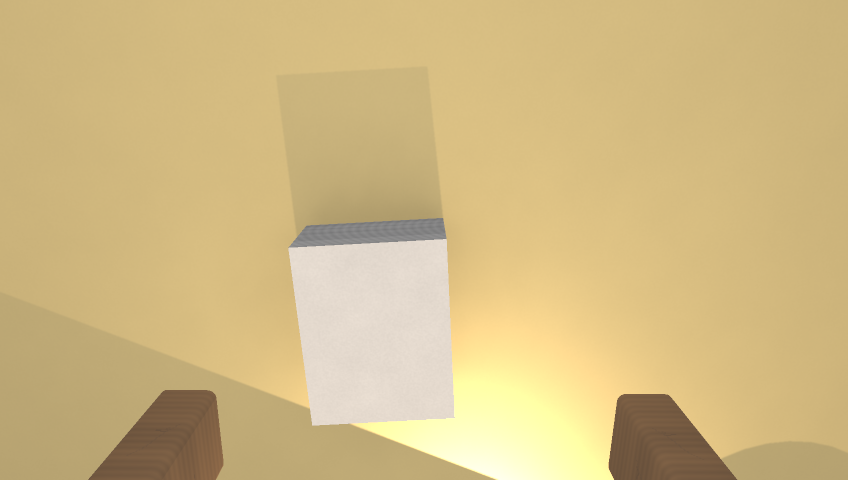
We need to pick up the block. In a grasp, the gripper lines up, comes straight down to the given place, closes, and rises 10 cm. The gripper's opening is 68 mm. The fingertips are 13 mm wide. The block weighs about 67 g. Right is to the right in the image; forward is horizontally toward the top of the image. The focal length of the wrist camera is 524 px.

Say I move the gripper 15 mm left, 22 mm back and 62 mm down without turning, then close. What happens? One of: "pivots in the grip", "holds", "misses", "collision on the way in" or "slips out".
misses
